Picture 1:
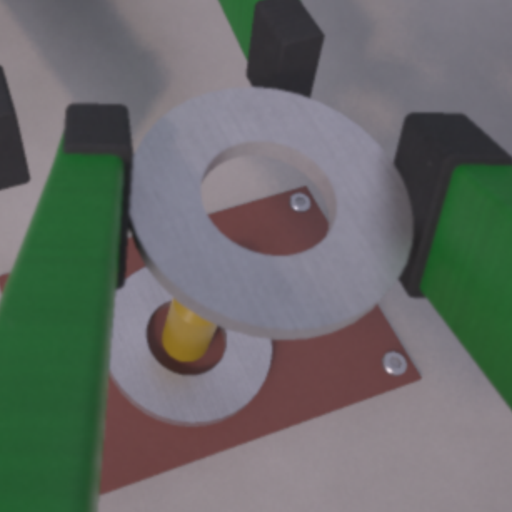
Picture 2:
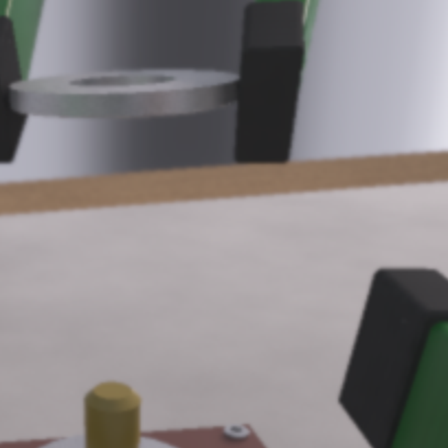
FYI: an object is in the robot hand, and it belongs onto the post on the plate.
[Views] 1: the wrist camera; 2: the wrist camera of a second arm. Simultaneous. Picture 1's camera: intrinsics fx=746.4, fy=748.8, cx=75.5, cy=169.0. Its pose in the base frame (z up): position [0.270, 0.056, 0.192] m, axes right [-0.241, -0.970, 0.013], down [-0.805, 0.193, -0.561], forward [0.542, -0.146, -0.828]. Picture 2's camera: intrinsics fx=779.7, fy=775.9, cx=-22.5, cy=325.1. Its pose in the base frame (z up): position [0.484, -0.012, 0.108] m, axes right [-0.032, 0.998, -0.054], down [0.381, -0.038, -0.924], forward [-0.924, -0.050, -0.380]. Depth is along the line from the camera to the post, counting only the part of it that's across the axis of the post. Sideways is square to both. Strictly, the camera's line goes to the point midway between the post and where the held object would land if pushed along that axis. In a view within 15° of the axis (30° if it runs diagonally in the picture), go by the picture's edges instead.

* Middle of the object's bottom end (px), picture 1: (262, 209)
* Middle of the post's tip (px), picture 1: (200, 298)
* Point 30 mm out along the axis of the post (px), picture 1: (222, 235)
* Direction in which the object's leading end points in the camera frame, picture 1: [-0.01, 0.56, 0.83]
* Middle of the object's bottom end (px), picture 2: (121, 102)
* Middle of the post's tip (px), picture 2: (112, 390)
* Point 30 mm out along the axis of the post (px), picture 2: (114, 257)
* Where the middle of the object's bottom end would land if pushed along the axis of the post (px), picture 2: (117, 367)
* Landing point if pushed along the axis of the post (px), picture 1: (205, 344)

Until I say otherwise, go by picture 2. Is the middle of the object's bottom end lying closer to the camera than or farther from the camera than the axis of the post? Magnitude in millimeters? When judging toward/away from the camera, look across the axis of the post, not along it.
11.2 mm farther

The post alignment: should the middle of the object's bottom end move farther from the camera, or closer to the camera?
Closer

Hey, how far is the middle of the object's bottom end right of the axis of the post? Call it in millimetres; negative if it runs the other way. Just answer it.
1.0

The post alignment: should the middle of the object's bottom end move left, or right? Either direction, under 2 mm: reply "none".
none

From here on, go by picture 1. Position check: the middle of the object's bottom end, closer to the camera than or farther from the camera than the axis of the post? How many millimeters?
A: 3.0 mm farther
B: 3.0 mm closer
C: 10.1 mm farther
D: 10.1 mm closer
D

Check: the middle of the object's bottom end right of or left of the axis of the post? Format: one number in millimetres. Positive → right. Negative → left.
4.9
